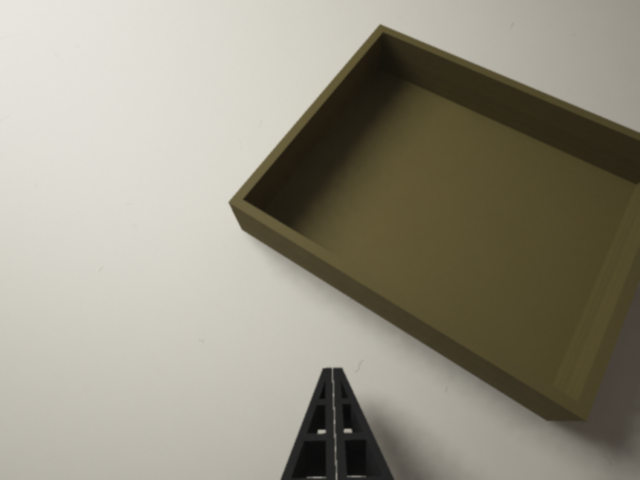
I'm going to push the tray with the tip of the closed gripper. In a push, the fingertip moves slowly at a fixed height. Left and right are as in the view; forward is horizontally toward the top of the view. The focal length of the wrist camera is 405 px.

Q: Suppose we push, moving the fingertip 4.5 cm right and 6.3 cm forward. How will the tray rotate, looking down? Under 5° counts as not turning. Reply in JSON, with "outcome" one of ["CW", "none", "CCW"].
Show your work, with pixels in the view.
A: The push goes from (332, 374) to (442, 211).
In the view, it goes mostly up.
The center of mass is at (448, 199). Projected to the push's height, it's at (452, 191).
The push's line passes through the center of mass.
Pushing up, through the center of mass, slides it with almost no turn.
Answer: {"outcome": "none"}

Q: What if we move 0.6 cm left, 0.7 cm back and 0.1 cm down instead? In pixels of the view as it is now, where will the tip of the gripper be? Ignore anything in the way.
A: (316, 397)

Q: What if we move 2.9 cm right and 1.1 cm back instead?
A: (421, 409)

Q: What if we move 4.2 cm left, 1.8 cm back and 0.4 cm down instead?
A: (209, 432)
